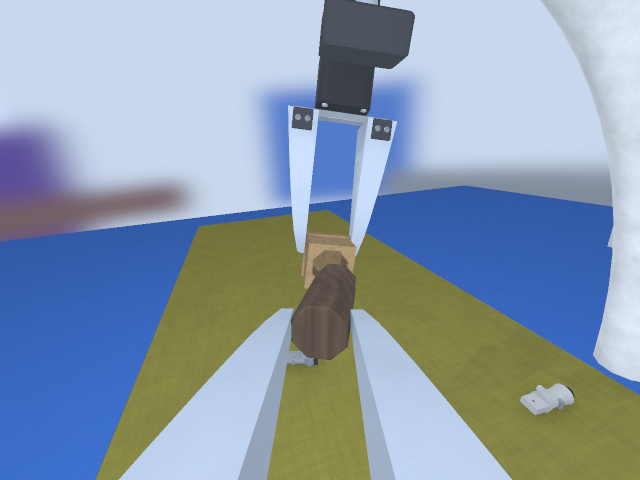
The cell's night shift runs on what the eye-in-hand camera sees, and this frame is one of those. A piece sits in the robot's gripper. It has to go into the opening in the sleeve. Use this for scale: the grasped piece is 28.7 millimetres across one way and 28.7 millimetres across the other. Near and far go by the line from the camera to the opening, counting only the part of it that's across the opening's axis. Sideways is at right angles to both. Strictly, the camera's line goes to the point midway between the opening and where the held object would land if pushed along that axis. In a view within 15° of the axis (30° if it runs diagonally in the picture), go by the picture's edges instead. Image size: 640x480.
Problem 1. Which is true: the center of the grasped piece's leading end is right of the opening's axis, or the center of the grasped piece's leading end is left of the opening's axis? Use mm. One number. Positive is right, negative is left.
0.0
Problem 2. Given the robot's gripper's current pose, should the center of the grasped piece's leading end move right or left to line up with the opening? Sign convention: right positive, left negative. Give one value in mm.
0.0
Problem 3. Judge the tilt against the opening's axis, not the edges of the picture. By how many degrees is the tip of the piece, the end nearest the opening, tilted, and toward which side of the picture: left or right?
14° to the right
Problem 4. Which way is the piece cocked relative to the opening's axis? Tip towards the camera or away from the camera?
Away
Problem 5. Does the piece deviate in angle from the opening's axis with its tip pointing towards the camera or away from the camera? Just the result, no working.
Away
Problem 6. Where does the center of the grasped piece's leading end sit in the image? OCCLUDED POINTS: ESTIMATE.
[336, 282]
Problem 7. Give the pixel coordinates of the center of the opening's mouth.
[330, 268]
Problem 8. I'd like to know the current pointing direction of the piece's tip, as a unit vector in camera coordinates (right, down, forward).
[0.18, -0.21, 0.96]
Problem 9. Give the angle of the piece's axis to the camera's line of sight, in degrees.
22
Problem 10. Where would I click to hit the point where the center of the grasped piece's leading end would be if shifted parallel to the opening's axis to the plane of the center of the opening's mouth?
[330, 268]
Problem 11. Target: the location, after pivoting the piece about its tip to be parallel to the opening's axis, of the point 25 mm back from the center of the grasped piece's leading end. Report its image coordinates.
[341, 297]
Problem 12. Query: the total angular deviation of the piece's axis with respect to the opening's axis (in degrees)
16
